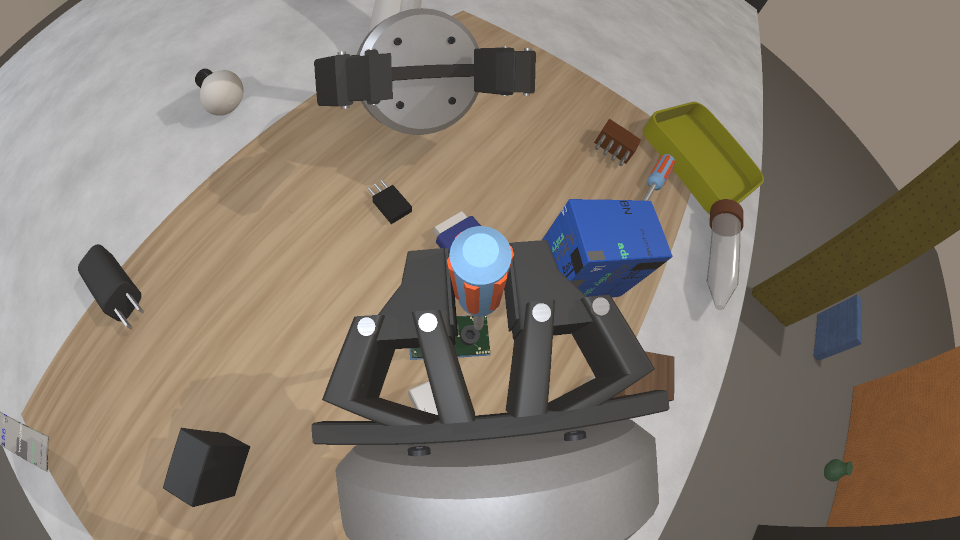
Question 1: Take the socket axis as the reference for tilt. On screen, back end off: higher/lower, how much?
Lower, 3.3°
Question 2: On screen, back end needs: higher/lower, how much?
Higher, 3.3°
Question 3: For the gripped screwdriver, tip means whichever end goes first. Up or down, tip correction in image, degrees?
Down 3.3°
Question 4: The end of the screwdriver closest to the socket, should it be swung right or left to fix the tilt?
It should be swung left.
